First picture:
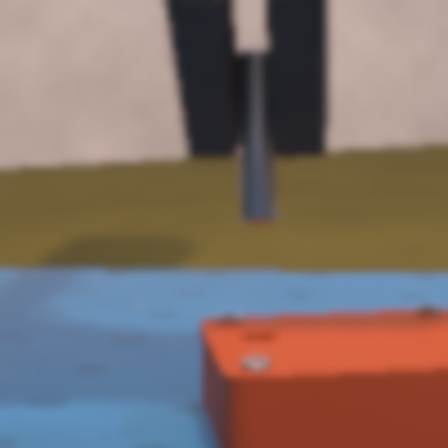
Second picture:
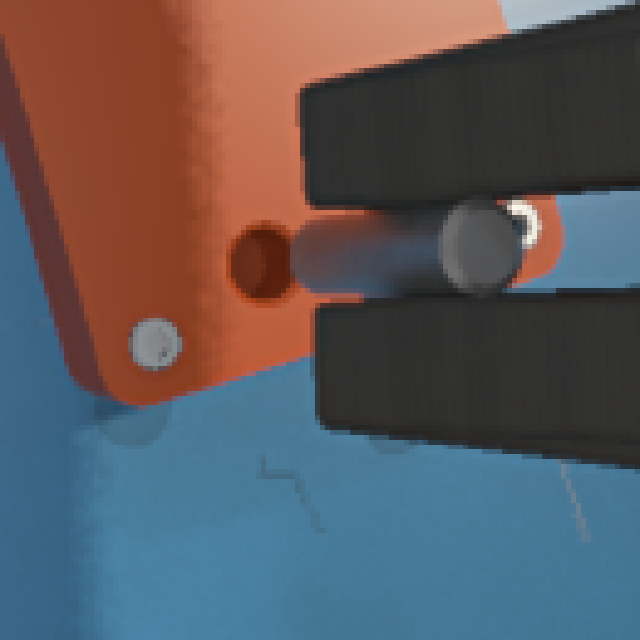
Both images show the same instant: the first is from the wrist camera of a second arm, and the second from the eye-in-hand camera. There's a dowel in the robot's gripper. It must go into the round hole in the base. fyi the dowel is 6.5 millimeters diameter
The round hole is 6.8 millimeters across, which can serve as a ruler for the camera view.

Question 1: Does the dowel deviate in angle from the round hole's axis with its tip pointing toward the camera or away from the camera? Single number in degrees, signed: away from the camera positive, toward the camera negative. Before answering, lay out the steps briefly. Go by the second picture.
Tip at [322, 256]
30 mm back along its center line: [478, 247]
If it were straight, that would be at [472, 253]
The difference has a component of 5.9 px away from the camera
At about 13.2 px/mm, that's 5.9 / 13.2 = 0.4 mm
Its tail end leans asin(0.4 / 30) = 1° that way, so its tip points toward the camera
Answer: -1
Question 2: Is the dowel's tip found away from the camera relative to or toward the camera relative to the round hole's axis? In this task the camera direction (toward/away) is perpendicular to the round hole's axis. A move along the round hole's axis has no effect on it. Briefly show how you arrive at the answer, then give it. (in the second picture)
The second picture: tip at [322, 256], round hole at [266, 264]
The first picture: tip at [259, 221], round hole at [257, 335]
Let g be the gap along the axis, d the offset away from the second picture's camera, and s the offset downward in the second picture
s ≈ -0.6 mm
In the second picture it looks 4.8 mm out along the axis: 0.31 g + 0.95 d + 0.01 s = 4.8
In the first picture it looks 20.5 mm out along the axis: 0.98 g - 0.2 d + 0.03 s = 20.5
Solving: g = 20.6 mm, d = -1.7 mm
Answer: toward
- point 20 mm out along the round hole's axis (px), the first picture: [254, 225]
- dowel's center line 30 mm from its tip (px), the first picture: [255, 56]
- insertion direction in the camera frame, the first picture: [0.03, 1.00, 0.03]
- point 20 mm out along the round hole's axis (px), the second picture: [340, 264]
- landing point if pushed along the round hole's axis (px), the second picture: [248, 258]
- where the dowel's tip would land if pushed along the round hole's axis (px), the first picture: [262, 333]
